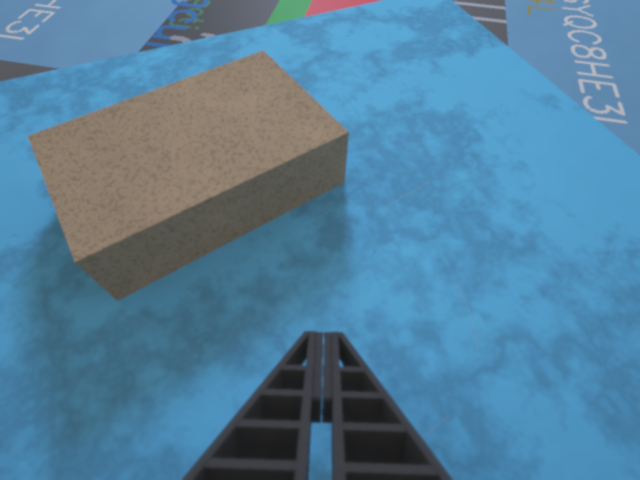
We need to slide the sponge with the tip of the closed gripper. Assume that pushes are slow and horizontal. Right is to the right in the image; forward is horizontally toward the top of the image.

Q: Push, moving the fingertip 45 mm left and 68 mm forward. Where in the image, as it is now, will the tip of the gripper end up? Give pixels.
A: [208, 173]

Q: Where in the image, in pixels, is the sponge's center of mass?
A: [198, 160]

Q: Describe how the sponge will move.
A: It slides along with almost no turn.
